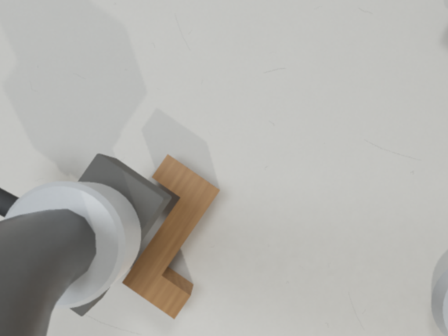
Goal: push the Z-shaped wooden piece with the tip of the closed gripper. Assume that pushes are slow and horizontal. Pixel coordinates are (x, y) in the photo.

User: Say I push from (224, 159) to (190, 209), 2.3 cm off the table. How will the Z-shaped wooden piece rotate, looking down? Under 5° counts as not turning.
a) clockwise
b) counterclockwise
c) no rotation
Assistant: c
